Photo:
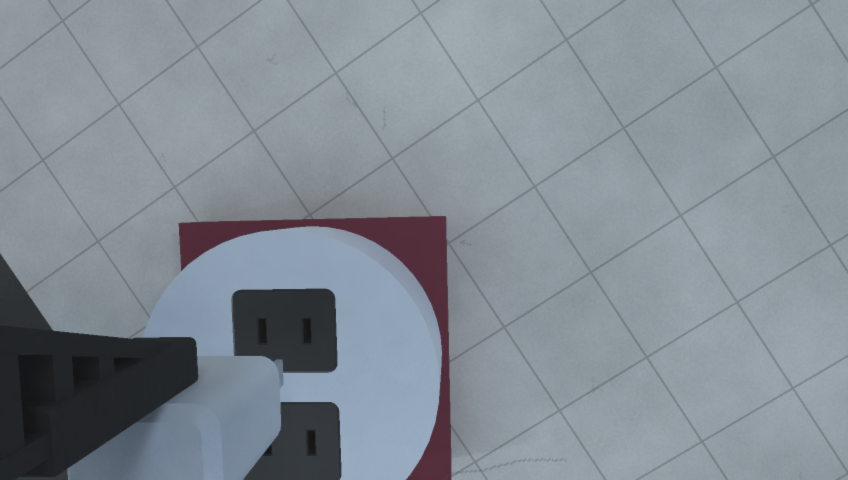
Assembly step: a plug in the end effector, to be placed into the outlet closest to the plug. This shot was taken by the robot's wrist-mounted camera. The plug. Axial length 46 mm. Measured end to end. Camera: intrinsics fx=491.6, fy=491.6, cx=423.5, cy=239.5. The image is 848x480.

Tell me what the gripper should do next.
Move the plug 2 mm right and 6 mm up in the image. Then guide it straight in.
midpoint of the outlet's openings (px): (284, 331)
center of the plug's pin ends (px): (255, 371)
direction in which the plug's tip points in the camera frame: [0.06, -0.06, 1.00]
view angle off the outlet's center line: 24°
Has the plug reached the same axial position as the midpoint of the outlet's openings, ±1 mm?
no
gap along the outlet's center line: 17 mm
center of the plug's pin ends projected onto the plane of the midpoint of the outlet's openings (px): (279, 351)
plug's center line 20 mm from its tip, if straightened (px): (216, 403)
